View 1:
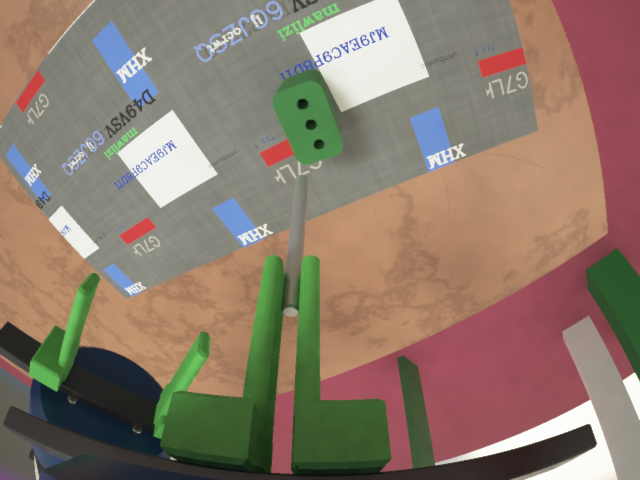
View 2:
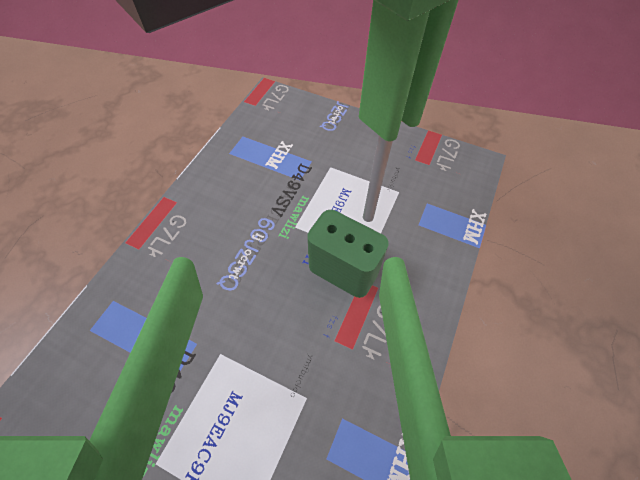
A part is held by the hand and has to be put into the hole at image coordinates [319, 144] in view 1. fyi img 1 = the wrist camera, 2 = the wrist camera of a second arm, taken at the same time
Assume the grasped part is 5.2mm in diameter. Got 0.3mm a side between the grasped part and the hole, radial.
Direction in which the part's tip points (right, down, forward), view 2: [-0.01, 0.49, 0.87]
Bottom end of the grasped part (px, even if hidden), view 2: (368, 218)
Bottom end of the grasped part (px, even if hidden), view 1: (302, 179)
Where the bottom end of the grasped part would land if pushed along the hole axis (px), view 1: (305, 146)
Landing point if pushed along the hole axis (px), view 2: (359, 255)
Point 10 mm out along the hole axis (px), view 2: (370, 239)
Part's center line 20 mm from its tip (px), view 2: (373, 192)
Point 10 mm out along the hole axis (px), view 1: (319, 152)
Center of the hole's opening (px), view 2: (368, 247)

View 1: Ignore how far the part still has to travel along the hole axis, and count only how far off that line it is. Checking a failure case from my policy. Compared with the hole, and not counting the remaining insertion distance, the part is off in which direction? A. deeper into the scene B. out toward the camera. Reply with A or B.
A

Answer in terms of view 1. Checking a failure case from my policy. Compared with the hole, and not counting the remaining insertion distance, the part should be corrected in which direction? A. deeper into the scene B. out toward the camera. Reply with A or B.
B
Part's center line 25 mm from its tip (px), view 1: (299, 210)

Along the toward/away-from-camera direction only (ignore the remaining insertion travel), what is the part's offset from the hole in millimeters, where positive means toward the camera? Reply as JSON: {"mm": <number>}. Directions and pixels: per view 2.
{"mm": 6}

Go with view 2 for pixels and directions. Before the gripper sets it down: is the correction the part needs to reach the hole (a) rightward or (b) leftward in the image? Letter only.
a

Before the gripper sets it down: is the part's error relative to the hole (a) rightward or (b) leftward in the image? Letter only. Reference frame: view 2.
b
